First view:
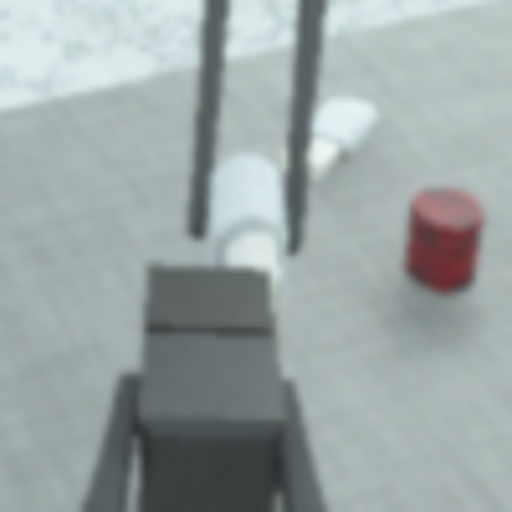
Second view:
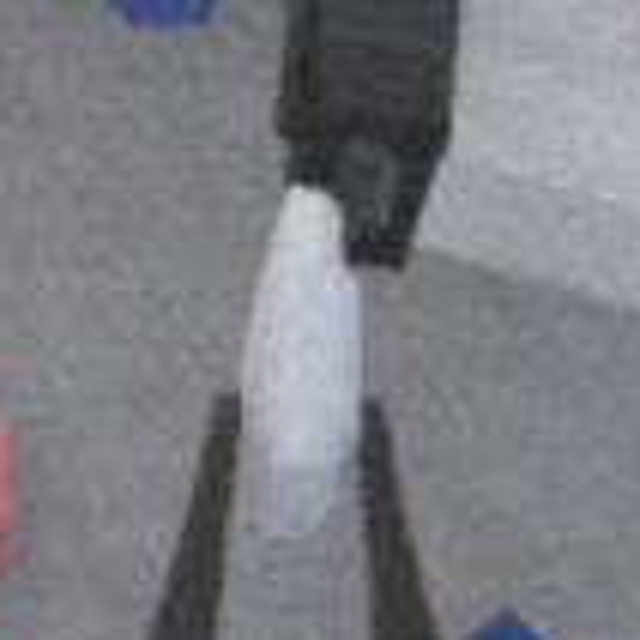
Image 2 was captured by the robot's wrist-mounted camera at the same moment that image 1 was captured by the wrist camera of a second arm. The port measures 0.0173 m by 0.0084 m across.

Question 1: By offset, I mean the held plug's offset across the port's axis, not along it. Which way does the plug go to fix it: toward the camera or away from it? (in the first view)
Toward the camera, 3 mm.
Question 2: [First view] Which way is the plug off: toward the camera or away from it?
Away from the camera, 3 mm.
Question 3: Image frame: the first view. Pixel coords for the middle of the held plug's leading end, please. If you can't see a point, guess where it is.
(254, 325)
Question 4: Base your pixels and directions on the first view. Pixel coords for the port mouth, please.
(204, 343)
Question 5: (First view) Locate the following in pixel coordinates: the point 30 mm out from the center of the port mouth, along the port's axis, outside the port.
(203, 250)
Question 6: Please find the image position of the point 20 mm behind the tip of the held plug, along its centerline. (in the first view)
(249, 264)
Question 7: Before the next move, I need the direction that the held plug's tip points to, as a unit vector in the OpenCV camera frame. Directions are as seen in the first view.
[-0.03, 0.56, -0.83]
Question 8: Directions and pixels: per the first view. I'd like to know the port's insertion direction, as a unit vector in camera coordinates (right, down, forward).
[-0.03, 0.56, -0.83]
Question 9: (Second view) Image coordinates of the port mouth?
(362, 192)
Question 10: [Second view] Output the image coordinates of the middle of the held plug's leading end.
(302, 235)
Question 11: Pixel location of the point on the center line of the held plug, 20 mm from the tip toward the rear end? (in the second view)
(299, 338)
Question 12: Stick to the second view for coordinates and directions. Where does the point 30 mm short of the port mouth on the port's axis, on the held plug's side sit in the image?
(364, 343)
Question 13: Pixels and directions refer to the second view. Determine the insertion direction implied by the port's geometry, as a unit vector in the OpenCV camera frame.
[0.06, -0.73, 0.68]
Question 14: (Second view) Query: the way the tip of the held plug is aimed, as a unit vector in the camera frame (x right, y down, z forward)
[0.06, -0.73, 0.68]
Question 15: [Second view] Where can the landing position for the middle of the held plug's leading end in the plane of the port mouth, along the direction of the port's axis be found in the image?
(304, 193)
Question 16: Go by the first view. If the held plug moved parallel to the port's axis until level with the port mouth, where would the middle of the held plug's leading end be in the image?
(256, 355)
